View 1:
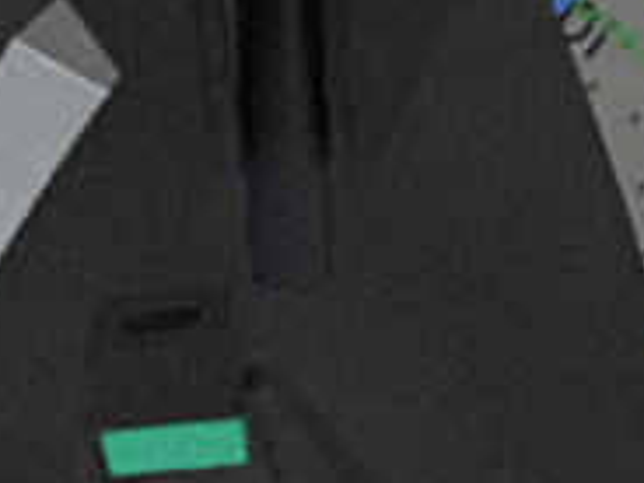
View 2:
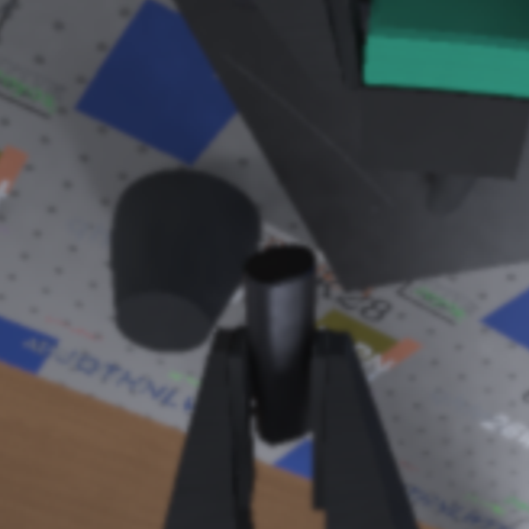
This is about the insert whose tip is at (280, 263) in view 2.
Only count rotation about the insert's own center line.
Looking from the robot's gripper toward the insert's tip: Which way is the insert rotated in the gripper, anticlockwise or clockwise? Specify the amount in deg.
Clockwise, 22°

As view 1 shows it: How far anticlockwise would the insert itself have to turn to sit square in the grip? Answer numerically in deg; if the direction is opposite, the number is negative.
22

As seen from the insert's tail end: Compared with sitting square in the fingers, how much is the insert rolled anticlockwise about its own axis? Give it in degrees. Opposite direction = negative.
-22

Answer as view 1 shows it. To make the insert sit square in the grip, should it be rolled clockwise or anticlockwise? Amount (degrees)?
Anticlockwise, 22°
